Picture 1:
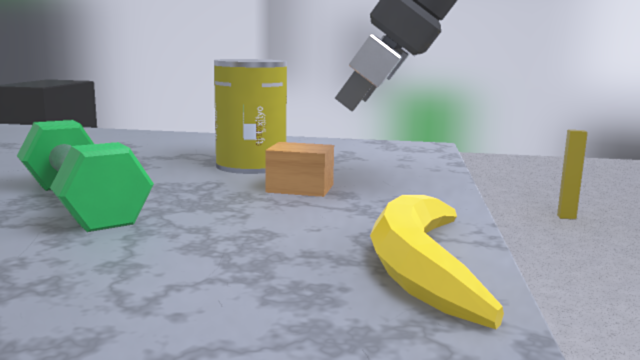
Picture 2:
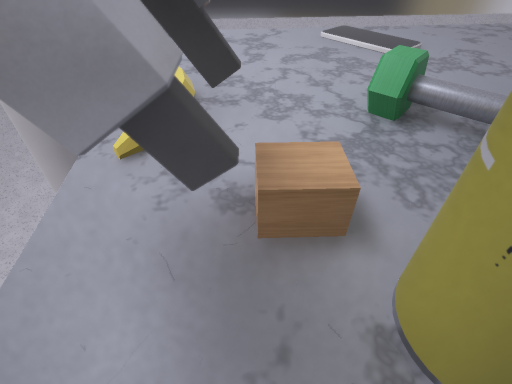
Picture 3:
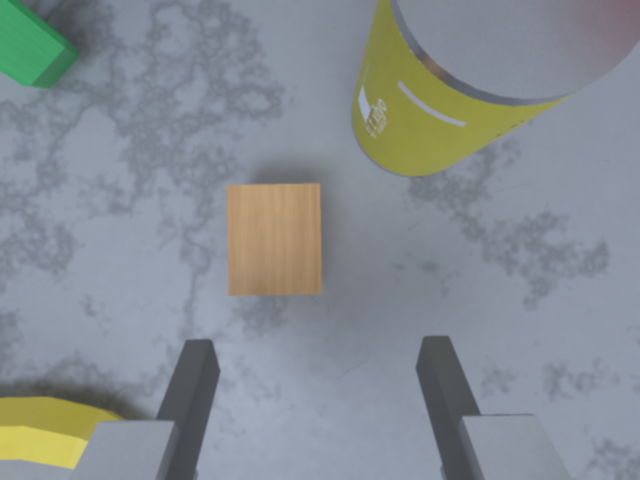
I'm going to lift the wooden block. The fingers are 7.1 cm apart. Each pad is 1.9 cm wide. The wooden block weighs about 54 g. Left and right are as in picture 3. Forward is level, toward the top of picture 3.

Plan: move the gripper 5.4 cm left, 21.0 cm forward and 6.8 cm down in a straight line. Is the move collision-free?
No.
